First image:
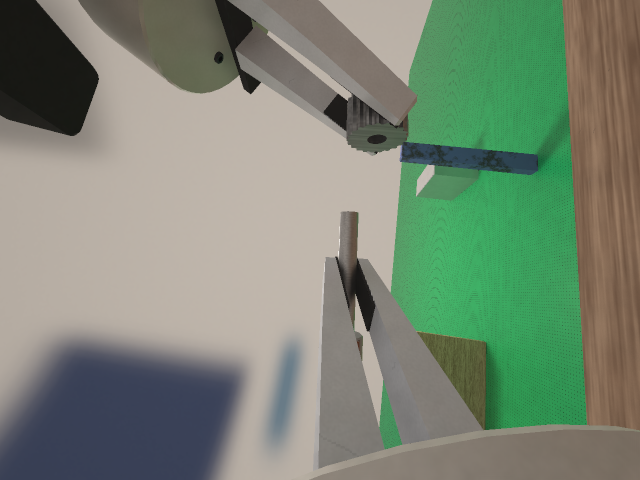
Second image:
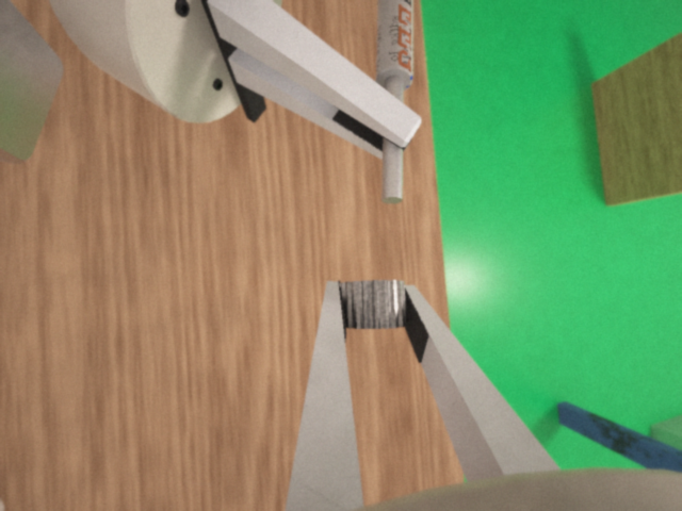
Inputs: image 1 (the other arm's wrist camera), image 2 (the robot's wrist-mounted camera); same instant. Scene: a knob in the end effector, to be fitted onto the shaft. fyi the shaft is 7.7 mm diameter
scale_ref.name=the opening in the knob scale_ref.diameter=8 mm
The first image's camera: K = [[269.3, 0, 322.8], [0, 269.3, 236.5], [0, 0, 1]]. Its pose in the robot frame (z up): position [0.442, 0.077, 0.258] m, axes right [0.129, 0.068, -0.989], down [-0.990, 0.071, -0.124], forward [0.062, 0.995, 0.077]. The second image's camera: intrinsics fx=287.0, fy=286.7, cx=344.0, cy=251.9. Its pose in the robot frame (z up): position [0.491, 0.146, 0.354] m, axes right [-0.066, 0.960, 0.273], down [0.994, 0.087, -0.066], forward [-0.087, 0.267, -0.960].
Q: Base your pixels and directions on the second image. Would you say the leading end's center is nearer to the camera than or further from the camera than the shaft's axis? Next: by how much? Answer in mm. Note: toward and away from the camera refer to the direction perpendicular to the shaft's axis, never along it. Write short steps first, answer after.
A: The second image: leading end at (371, 282), shaft at (391, 200)
The first image: leading end at (376, 139), shaft at (349, 212)
Let g be the gap along the axis, d the offset away from the second image's camera, and s the offset to the right in the second image
s ≈ -7.0 mm
In the second image it looks 31.3 mm out along the axis: 0.94 g + 0.34 d + 0.01 s = 31.3
In the first image it looks 10.2 mm across the axis (right is positive): 0.91 d - 0.41 s = 10.2
Solving: g = 30.5 mm, d = 8.1 mm
=> further, 8.1 mm
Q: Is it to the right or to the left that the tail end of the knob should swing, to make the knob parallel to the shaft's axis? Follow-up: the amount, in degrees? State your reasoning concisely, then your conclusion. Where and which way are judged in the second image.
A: Leading end at (371, 282)
10 mm back along its center line: (372, 309)
If it were straight, that would be at (370, 309)
The difference has a component of 1.7 px to the right
At about 2.64 px/mm, that's 1.7 / 2.64 = 0.6 mm
Its tail end leans asin(0.6 / 10) = 3° that way, so its leading end points to the left
=> left, 3 degrees
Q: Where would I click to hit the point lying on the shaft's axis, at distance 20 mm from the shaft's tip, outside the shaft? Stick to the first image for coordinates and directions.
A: (351, 166)
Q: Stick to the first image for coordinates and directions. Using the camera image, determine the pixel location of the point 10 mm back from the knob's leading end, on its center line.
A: (376, 116)
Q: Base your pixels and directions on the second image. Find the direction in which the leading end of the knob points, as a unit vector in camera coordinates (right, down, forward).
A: [-0.02, -0.98, 0.18]
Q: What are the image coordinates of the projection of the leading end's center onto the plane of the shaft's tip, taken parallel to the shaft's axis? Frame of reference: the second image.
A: (373, 207)
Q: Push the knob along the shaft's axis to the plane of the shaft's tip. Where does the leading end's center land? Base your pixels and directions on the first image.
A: (374, 212)
